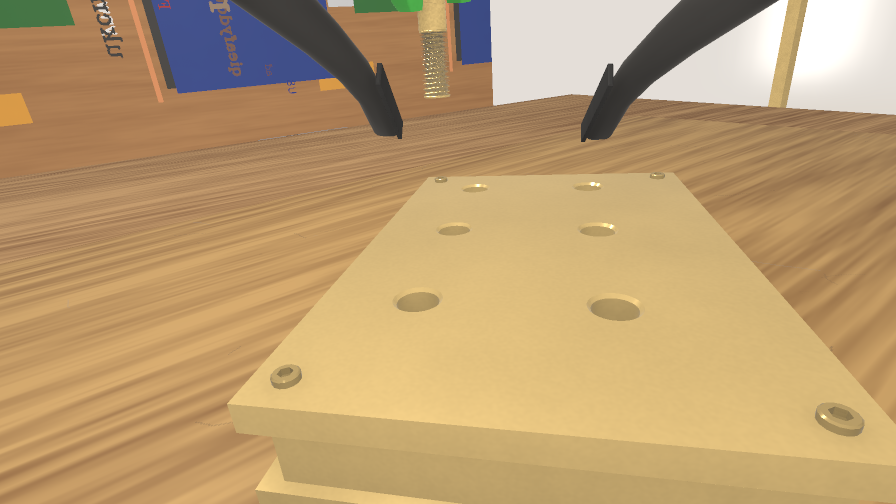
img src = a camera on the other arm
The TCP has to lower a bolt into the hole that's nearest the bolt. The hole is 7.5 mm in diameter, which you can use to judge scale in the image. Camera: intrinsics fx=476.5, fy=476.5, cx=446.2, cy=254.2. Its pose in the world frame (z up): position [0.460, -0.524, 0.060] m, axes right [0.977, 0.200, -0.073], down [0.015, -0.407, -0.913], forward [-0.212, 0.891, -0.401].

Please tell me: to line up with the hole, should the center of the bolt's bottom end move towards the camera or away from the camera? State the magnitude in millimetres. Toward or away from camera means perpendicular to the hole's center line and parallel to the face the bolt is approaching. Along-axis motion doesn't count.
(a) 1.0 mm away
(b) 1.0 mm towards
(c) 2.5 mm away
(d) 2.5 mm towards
d
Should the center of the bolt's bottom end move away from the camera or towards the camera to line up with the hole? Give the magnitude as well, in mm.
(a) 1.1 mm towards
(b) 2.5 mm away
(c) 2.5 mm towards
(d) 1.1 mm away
c
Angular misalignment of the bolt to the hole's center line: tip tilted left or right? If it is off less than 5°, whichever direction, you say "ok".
ok
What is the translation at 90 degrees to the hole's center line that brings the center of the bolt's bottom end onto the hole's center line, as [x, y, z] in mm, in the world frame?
[2.1, -2.0, 0.0]
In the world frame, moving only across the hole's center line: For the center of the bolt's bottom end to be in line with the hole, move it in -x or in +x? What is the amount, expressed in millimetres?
2.1 mm +x
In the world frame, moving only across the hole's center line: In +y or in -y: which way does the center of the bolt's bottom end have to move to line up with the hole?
-y
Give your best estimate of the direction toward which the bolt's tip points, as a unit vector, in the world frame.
[-0.01, -0.02, -1.00]
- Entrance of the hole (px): [454, 228]
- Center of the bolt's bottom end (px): [437, 97]
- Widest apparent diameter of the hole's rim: 31 px
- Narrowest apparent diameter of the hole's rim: 11 px
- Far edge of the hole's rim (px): [453, 223]
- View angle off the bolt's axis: 85.6°
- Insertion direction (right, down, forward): [0.07, 0.91, 0.40]
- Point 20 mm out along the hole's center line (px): [448, 144]
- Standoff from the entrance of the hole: 29.9 mm
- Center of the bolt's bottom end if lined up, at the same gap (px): [444, 97]
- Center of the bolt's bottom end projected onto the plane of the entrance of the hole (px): [447, 225]
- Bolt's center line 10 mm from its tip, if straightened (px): [433, 47]
